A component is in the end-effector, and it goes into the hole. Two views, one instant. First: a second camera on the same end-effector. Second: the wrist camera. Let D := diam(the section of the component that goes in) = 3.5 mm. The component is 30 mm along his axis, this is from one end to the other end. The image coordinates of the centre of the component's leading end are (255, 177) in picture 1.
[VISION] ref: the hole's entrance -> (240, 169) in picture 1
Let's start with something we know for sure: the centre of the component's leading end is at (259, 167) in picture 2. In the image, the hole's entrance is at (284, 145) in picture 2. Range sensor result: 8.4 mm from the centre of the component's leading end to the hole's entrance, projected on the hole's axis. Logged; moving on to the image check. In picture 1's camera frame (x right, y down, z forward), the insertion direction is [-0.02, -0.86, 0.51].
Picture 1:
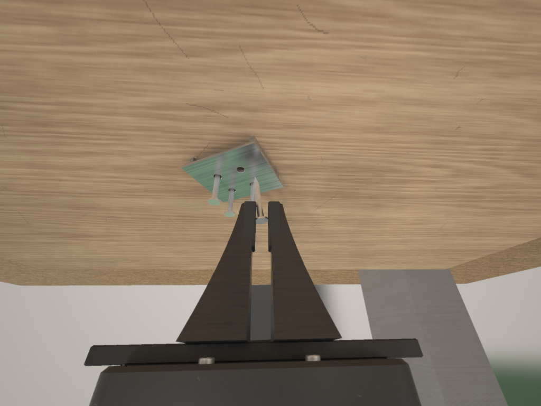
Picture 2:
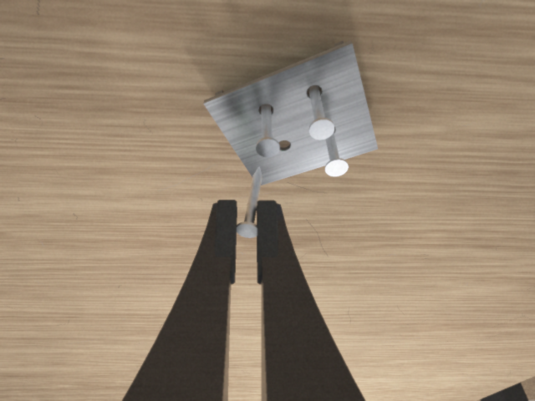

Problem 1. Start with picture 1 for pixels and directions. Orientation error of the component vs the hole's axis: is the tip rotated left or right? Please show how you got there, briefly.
Tip at (255, 177)
30 mm back along its center line: (261, 220)
If it were straight, that would be at (253, 220)
The difference has a component of 7.7 px right
At about 1.83 px/mm, that's 7.7 / 1.83 = 4.2 mm
Its back end leans asin(4.2 / 30) = 8° that way, so its tip points left
Final answer: Left

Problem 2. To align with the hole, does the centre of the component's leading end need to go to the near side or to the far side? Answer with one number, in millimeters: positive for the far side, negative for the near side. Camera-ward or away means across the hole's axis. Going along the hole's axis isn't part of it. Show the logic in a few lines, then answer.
Picture 1: tip at (255, 177), hole at (240, 169)
Picture 2: tip at (259, 167), hole at (284, 145)
Let g be the gap along the axis, d the offset away from picture 1's camera, and s the offset to the right in picture 1
s ≈ 9.4 mm
In picture 1 it looks 3.5 mm out along the axis: 0.77 g + 0.63 d - 0.03 s = 3.5
In picture 2 it looks 7.0 mm out along the axis: 0.66 g - 0.73 d - 0.18 s = 7.0
Solving: g = 8.4 mm, d = -4.3 mm
Final answer: 4.3

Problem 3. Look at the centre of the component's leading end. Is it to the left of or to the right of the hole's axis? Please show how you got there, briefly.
Tip at (255, 177), hole at (240, 169)
Gap along the axis ≈ 8.4 mm
Pushed straight in, it lands at (255, 166)
Its miss has a component of 14.7 px right
Scale that way ≈ 1.57 px/mm
Offset = 14.7 / 1.57 = 9.4 mm
Final answer: Right
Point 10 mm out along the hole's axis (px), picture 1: (239, 182)
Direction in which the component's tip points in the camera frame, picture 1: [-0.16, -0.85, 0.50]
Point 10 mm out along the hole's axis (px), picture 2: (285, 163)
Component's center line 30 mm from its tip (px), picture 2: (247, 229)
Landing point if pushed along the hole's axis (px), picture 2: (259, 152)

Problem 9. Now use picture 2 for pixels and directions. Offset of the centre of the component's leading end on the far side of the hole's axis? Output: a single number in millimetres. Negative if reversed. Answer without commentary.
2.5

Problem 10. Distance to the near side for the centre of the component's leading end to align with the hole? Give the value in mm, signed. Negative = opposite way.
2.5

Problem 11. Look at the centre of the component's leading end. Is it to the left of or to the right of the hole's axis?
Left

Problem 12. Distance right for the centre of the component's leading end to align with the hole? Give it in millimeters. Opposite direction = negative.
10.0
